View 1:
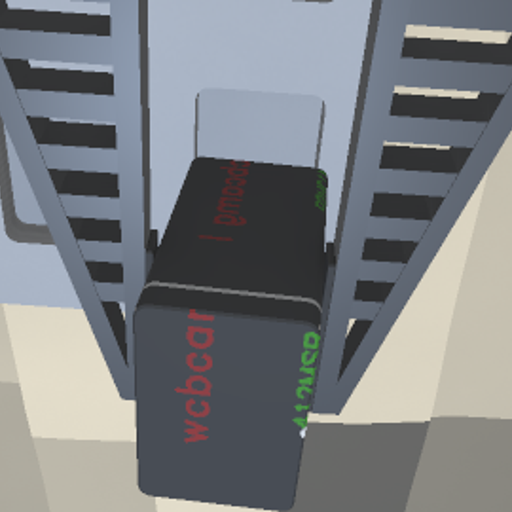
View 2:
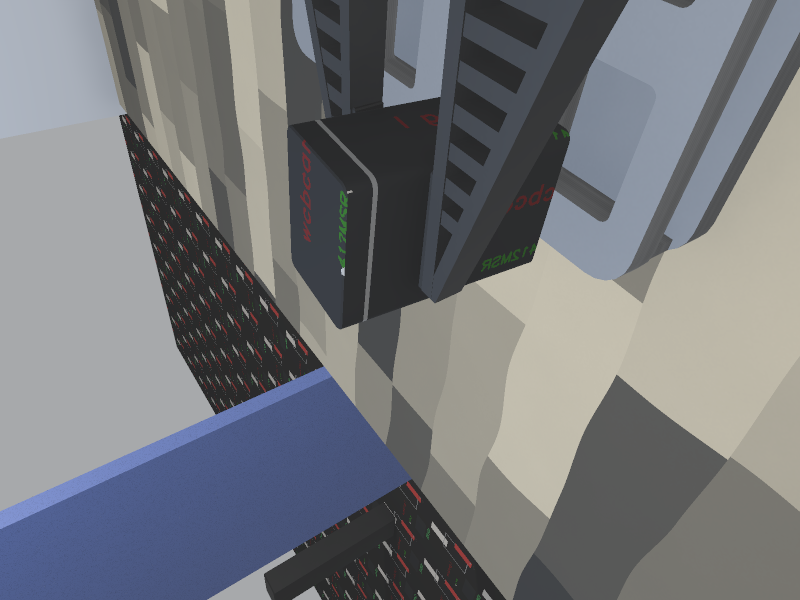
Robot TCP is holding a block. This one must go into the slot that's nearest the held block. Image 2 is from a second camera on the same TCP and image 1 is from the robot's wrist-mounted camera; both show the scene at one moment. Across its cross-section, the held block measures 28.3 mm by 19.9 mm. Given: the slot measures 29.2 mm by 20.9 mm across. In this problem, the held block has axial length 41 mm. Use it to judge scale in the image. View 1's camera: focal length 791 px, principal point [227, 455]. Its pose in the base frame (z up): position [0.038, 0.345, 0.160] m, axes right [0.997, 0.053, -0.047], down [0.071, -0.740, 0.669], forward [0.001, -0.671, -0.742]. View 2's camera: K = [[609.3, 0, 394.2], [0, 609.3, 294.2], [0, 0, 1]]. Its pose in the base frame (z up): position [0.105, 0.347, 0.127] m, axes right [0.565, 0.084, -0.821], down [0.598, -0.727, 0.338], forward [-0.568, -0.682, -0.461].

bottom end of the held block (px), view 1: [252, 252]
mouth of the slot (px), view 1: [254, 181]
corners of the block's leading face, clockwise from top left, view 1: [190, 154], [329, 168], [305, 336], [186, 323]
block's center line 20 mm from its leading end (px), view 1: [239, 321]
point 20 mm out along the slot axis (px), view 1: [251, 235]
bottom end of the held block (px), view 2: [515, 176]
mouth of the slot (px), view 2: [589, 138]
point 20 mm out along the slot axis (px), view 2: [516, 162]
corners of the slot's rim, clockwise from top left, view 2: [571, 45], [659, 90], [605, 225], [535, 176]
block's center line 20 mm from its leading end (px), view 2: [426, 201]
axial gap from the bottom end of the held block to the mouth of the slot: 20 mm
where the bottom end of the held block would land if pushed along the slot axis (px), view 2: [585, 152]
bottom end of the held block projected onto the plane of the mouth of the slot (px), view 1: [255, 198]
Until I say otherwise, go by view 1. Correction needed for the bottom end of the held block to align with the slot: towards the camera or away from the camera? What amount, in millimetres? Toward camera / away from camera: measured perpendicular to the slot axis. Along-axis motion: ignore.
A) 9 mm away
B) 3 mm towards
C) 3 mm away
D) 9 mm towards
B
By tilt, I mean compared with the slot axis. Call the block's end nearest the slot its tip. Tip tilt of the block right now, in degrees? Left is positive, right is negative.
-4°
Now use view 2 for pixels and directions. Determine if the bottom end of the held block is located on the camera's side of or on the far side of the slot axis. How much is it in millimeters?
2 mm to the far side
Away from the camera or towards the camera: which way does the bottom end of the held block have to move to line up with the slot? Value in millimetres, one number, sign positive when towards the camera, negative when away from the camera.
2
